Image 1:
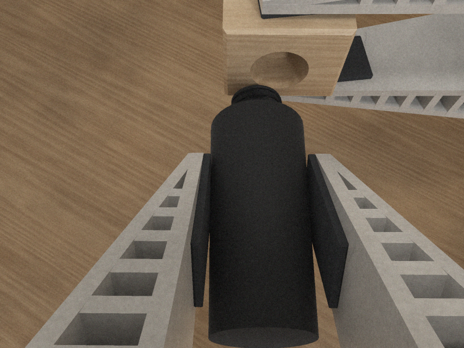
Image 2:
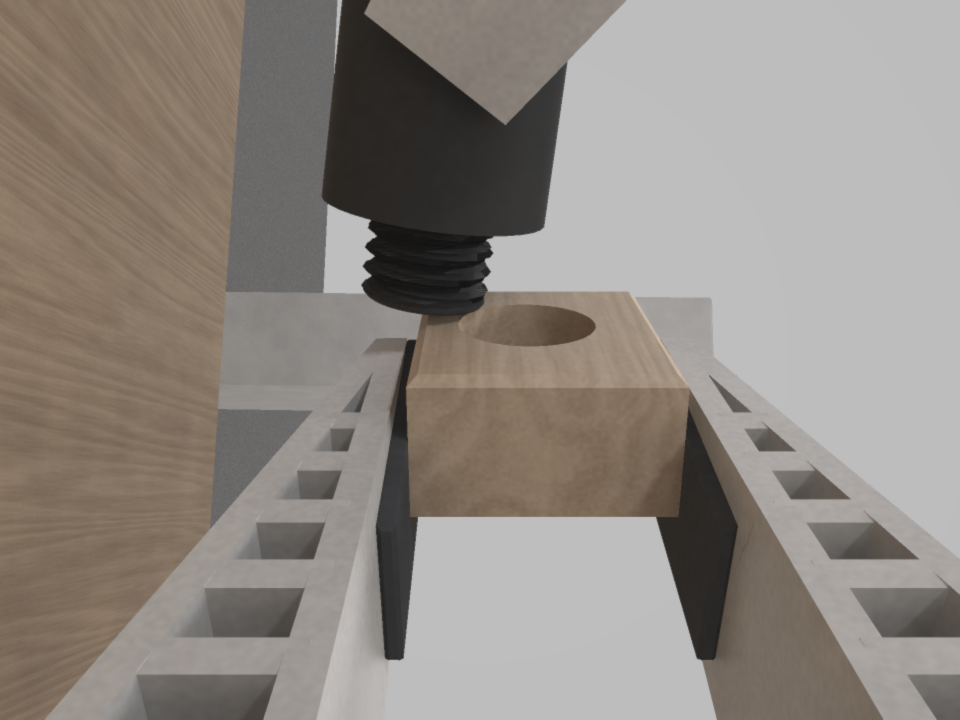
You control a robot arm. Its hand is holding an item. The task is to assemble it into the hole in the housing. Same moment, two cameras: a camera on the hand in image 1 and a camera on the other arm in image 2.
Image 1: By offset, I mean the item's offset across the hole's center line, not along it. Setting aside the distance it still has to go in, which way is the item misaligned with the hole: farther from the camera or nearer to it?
Farther
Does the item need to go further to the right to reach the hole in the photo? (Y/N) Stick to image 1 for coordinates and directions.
Y
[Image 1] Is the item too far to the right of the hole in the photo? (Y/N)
N
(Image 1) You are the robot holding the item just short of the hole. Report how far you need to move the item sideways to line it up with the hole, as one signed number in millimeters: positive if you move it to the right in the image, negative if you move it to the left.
+7.1 mm
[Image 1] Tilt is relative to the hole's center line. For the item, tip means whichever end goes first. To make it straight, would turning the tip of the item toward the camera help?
Yes
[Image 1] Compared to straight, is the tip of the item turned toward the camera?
No
